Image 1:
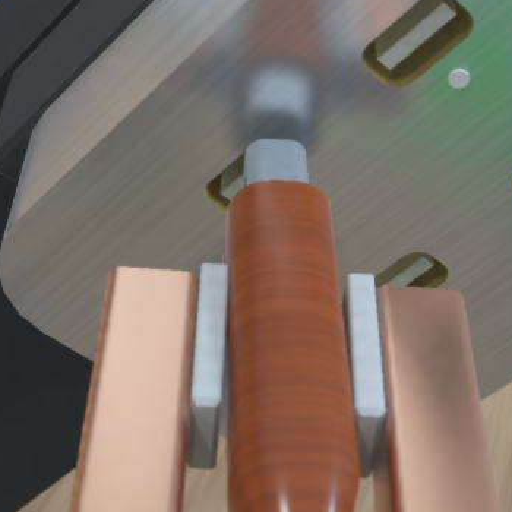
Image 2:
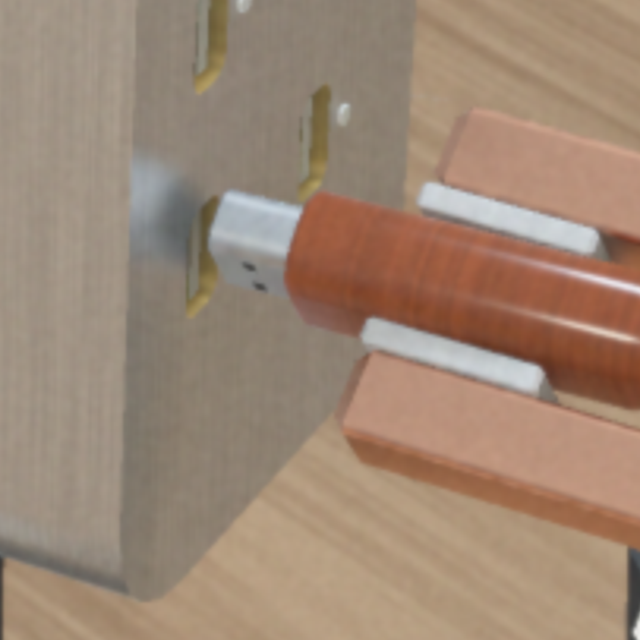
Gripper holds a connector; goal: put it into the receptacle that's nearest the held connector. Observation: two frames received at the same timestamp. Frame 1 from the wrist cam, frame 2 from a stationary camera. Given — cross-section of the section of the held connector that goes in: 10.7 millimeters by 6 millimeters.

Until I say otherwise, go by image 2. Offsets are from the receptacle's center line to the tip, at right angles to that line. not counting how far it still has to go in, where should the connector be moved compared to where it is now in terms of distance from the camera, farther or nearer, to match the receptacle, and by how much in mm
farther, 1.6 mm

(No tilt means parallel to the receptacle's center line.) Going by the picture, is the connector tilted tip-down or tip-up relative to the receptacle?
tip-down

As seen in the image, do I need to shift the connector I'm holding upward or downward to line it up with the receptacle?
downward

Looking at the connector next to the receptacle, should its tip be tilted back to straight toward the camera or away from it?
Its tip should be tilted back away from the camera.
